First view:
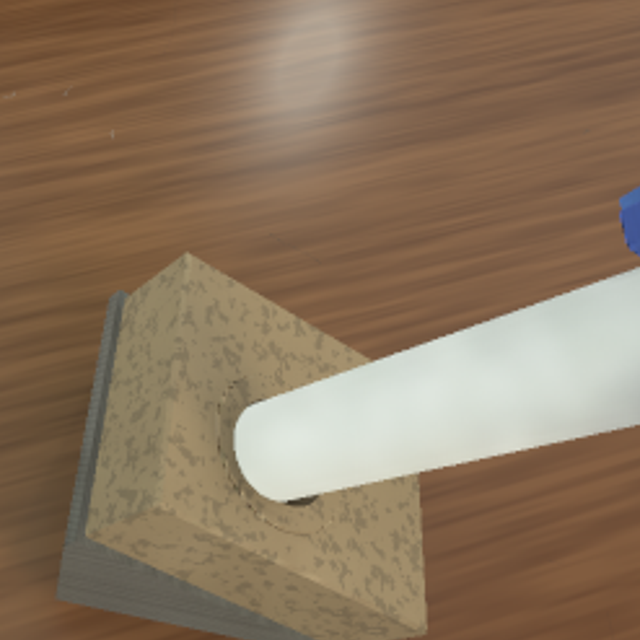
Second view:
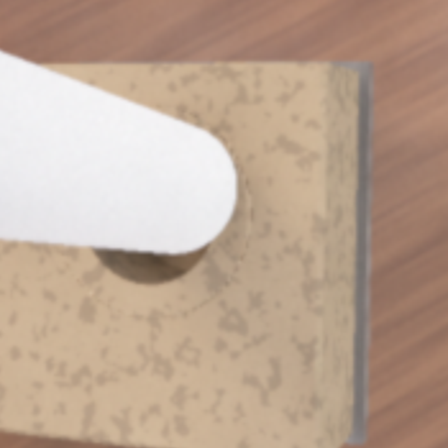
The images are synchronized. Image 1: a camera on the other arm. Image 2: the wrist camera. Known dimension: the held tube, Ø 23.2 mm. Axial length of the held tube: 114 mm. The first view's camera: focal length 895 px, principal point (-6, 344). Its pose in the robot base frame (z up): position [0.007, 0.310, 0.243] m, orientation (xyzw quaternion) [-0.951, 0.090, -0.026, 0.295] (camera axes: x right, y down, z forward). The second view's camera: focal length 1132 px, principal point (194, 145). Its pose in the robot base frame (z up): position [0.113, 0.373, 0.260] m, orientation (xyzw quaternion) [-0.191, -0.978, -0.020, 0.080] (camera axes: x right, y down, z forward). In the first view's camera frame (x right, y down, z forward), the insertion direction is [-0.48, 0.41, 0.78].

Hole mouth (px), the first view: (283, 451)
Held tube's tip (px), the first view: (273, 451)
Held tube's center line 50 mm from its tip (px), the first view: (467, 395)
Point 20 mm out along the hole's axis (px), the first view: (348, 423)
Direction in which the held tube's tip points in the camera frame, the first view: [-0.46, 0.30, 0.84]
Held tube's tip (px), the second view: (175, 188)
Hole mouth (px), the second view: (147, 212)
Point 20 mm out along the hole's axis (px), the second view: (102, 218)
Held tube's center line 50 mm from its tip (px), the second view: (45, 158)
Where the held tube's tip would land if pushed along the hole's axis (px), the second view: (183, 187)
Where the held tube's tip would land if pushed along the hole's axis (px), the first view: (259, 456)

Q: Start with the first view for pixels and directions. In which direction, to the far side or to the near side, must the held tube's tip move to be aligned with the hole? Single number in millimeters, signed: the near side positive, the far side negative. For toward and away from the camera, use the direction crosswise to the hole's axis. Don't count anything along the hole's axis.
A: -8

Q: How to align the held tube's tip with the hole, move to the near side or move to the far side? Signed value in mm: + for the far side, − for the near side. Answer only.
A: 8

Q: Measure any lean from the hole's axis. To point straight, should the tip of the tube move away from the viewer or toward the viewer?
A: toward

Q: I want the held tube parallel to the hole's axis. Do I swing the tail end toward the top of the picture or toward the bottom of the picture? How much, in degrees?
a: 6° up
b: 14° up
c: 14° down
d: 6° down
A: a

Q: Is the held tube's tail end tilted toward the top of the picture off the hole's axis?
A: No

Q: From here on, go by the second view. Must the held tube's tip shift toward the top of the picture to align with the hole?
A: No

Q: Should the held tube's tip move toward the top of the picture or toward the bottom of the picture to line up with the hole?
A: Down
